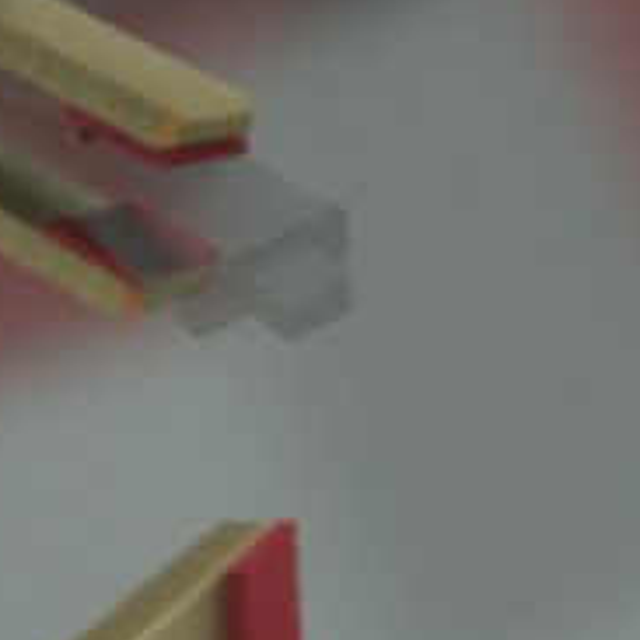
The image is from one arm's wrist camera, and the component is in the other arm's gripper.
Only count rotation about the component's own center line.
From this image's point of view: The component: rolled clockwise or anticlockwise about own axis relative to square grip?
Anticlockwise

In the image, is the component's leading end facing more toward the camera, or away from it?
Toward

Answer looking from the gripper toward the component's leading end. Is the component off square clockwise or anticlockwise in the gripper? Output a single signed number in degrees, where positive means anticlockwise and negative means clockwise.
-22

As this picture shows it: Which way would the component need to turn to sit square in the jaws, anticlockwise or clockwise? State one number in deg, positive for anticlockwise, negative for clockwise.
-22
